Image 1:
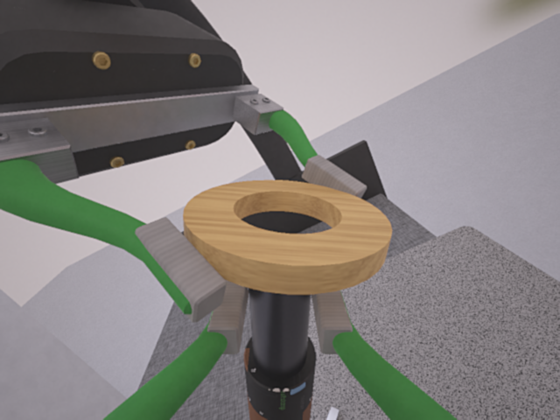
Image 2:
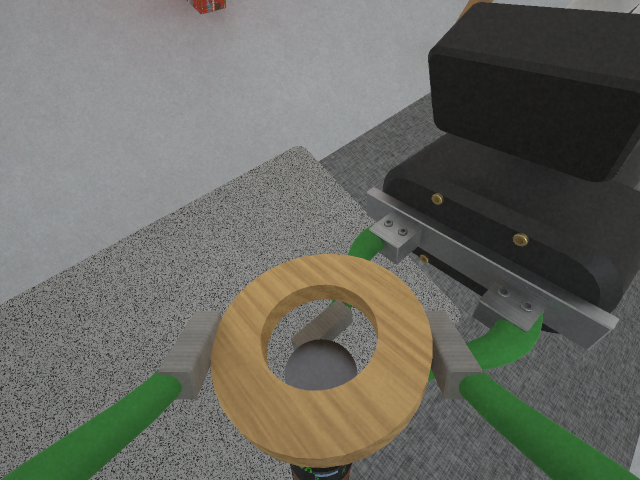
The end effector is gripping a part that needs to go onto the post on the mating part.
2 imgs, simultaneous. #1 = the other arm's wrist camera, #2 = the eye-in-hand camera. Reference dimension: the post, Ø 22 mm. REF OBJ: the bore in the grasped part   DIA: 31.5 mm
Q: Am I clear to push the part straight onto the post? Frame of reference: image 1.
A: Not yet. Tilt the part's tail end 4.3° left and 5.9° to the near side, pivoting on its leading end. Then slide it straight on.
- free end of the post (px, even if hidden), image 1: (279, 257)
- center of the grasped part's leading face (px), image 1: (285, 231)
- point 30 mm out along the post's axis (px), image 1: (279, 171)
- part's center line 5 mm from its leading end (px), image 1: (287, 216)
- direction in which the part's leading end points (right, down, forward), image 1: [-0.08, 0.92, 0.38]
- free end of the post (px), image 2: (321, 371)
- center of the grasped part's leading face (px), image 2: (321, 344)
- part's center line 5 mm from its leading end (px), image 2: (319, 335)
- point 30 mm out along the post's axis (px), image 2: (321, 312)
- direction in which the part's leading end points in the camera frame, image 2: [0.13, 0.74, 0.66]
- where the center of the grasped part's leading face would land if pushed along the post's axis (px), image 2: (321, 364)
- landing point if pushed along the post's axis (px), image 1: (285, 261)
